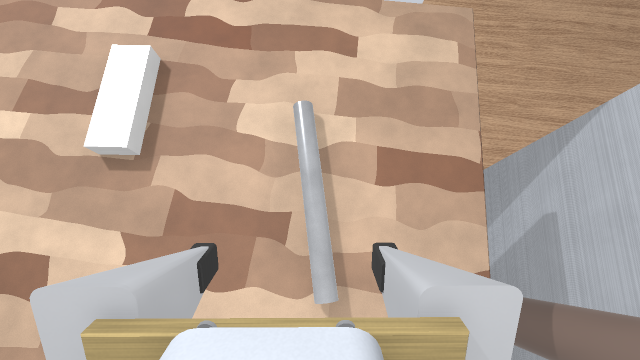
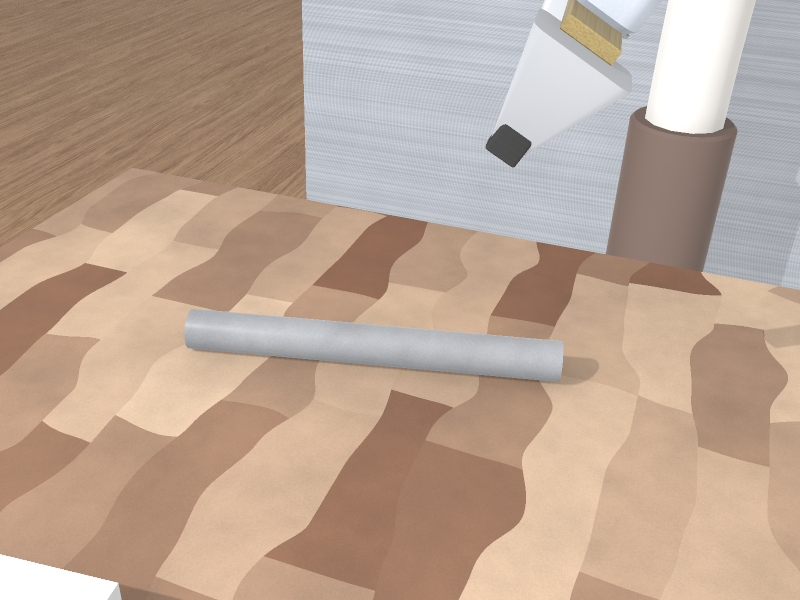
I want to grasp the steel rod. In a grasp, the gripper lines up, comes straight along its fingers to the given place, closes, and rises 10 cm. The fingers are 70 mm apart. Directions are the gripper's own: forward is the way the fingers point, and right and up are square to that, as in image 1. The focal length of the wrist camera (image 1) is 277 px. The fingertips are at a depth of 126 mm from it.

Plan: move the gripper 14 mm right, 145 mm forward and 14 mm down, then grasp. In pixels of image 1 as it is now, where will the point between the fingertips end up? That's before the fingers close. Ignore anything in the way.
[321, 194]

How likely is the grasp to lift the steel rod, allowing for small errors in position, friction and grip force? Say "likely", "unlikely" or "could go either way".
likely
